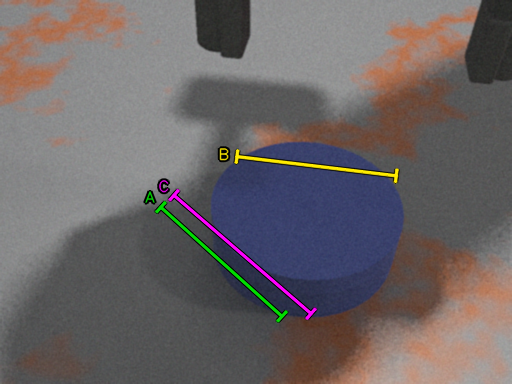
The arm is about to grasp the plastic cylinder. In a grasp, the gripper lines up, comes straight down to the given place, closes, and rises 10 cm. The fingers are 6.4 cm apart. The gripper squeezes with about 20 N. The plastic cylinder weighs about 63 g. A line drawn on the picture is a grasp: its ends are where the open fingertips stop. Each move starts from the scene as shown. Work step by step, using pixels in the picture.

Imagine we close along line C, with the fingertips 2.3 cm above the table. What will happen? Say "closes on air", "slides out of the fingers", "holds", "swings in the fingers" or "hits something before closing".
Open fingertips: (173, 195) and (311, 313)
Way in: clear.
Between the pads: nothing. They close 0.2 cm short of it.
Answer: closes on air

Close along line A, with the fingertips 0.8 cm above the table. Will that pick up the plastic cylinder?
Open fingertips: (160, 207) and (282, 316)
Way in: clear.
The fingers overlap it by 1.3 cm from their tips.
They only catch its edge, so the first finger pushes it aside.
Answer: No.
